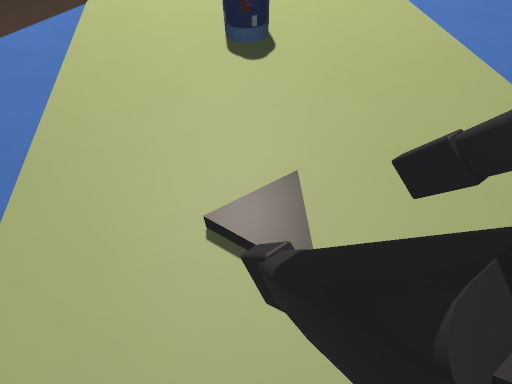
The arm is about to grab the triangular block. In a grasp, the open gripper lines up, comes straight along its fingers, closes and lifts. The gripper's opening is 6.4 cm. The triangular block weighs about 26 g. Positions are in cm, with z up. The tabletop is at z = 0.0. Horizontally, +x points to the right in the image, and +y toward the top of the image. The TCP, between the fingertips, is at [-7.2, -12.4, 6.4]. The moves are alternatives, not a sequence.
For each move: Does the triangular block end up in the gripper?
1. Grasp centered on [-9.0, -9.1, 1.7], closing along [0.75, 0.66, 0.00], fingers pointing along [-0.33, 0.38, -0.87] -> No.
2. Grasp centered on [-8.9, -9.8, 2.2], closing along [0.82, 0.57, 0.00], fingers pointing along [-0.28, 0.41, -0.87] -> No.
